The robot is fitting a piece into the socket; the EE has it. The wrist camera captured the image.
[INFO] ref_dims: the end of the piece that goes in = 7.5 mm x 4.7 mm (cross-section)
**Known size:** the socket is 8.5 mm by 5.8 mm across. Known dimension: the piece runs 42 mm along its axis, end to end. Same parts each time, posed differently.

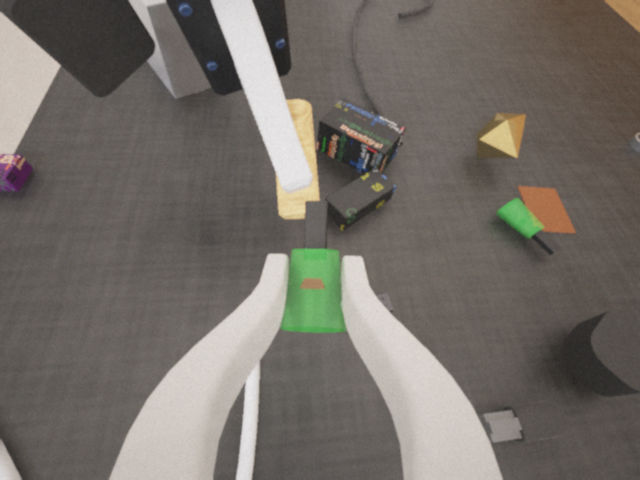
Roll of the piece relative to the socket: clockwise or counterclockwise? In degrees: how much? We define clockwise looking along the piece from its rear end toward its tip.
4° counterclockwise

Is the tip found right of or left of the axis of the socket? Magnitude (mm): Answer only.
6.2 mm right

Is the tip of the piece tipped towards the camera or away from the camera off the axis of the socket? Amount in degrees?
0°

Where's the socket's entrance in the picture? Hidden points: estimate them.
(300, 216)

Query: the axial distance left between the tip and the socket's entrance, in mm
0.9

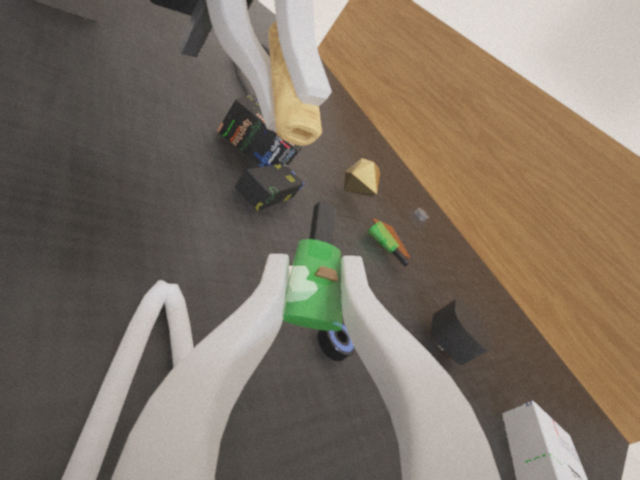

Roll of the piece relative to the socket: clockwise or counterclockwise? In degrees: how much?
7° counterclockwise

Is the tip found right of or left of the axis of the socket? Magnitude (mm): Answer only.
5.9 mm right

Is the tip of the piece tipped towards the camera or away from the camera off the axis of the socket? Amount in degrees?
10° away

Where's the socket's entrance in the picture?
(300, 135)

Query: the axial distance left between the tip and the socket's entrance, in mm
27.6

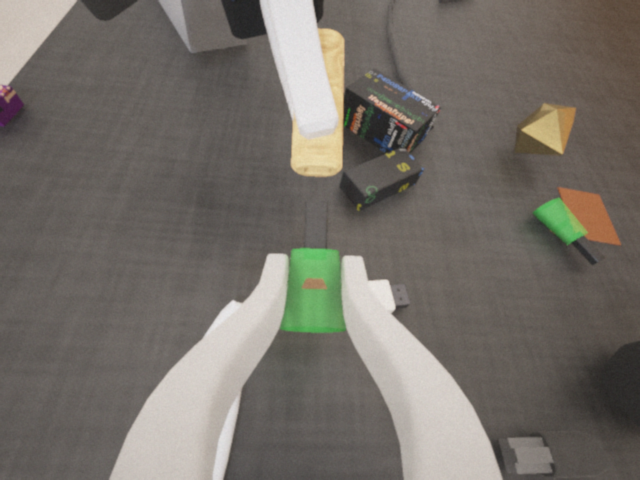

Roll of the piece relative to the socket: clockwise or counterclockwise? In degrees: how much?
0°

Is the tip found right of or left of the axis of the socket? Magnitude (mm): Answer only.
0.0 mm

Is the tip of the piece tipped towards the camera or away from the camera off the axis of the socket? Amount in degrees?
0°

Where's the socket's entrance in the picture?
(317, 170)

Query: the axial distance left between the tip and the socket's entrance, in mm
10.9

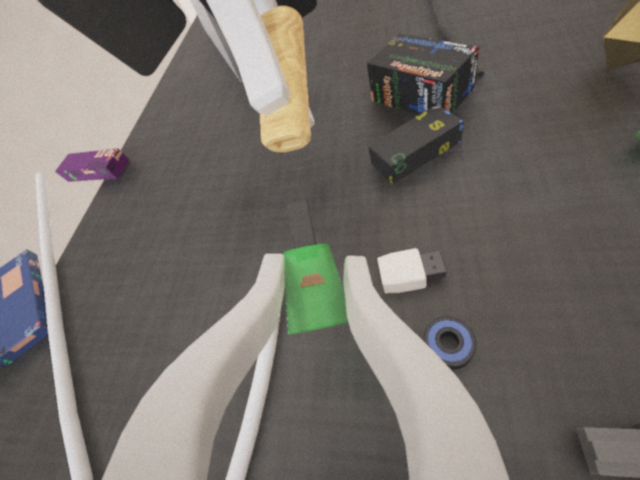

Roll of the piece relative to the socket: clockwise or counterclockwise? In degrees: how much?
23° clockwise

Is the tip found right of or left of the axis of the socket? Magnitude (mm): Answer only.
2.1 mm right

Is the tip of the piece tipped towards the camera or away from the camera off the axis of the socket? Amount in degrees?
3° away

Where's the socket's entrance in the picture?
(287, 143)

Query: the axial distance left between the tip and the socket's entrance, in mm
21.2

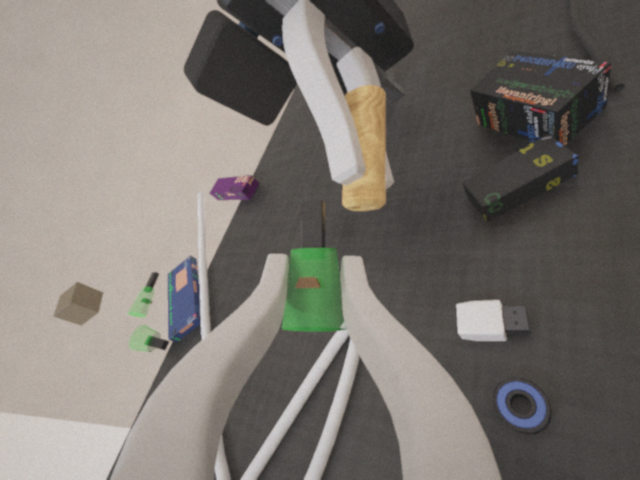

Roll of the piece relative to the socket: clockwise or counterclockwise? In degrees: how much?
27° clockwise

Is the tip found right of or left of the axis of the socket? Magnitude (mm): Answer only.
18.7 mm left

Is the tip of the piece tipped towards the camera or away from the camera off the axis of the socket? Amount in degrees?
2° away

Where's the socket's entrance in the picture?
(364, 207)

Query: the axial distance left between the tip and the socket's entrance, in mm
3.2

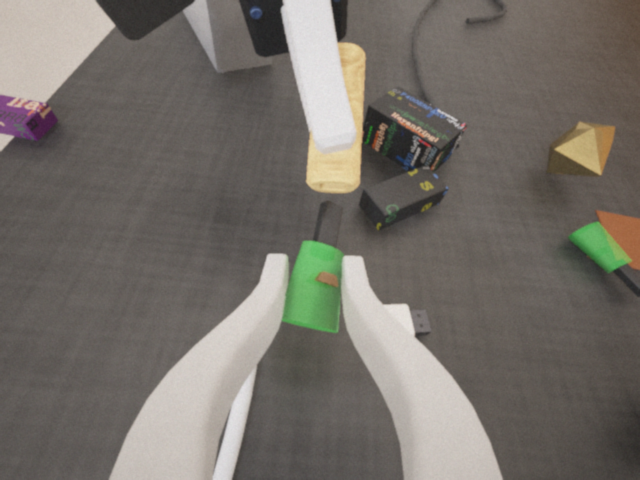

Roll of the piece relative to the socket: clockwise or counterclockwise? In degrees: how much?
34° clockwise

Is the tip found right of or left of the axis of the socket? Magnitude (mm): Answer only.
0.2 mm left

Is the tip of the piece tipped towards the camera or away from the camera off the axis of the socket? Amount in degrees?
9° away

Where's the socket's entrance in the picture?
(333, 187)

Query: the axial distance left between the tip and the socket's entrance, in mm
3.4

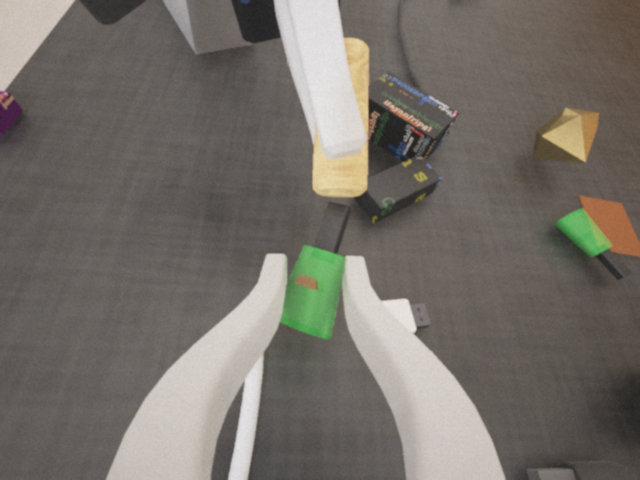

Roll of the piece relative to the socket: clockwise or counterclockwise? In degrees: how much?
24° counterclockwise

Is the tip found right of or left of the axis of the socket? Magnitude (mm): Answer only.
0.1 mm left

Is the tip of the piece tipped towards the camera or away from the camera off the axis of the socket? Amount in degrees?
0°

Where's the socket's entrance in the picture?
(340, 192)

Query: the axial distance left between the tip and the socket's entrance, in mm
2.7

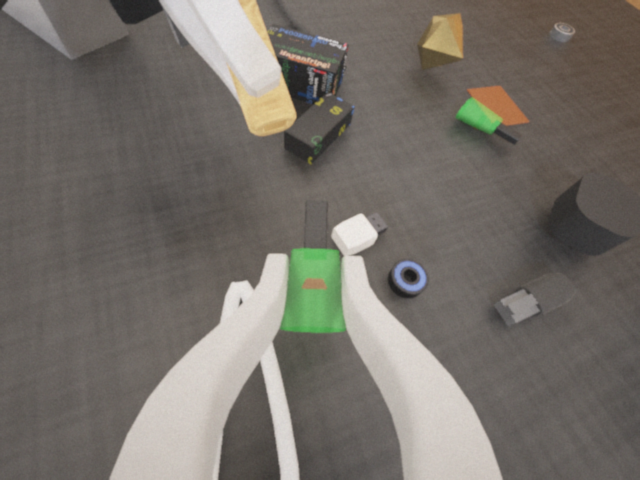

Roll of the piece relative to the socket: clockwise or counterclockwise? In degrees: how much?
7° counterclockwise

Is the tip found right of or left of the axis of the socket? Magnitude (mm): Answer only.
4.7 mm right

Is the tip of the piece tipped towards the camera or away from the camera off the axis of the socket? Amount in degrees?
6° away

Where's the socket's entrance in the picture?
(275, 126)

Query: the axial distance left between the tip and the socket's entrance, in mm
30.5
